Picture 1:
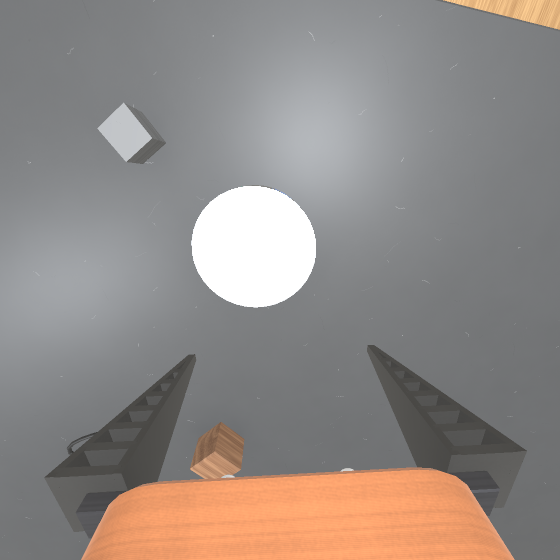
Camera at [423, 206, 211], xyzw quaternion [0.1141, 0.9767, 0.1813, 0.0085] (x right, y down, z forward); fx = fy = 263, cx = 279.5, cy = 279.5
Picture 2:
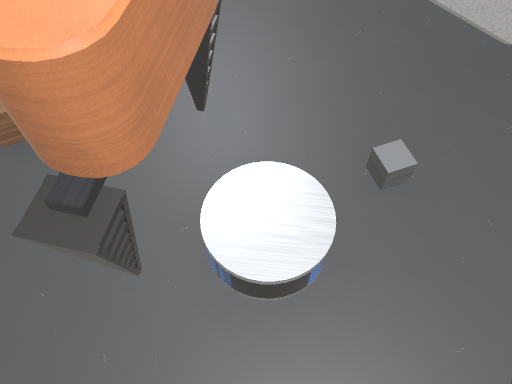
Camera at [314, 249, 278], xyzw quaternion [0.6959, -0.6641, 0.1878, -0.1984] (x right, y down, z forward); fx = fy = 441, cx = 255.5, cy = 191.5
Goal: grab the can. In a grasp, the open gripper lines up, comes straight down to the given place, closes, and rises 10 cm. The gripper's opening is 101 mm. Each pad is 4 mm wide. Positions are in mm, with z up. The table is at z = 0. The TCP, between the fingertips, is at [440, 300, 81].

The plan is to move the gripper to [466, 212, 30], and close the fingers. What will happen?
A finger hits the can on the way in.

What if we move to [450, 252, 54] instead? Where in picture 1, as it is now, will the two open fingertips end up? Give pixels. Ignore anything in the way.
[165, 270] and [328, 262]

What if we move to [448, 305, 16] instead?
[210, 313] and [332, 307]

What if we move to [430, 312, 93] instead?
[213, 384] and [394, 374]

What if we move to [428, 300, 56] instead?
[224, 329] and [373, 322]
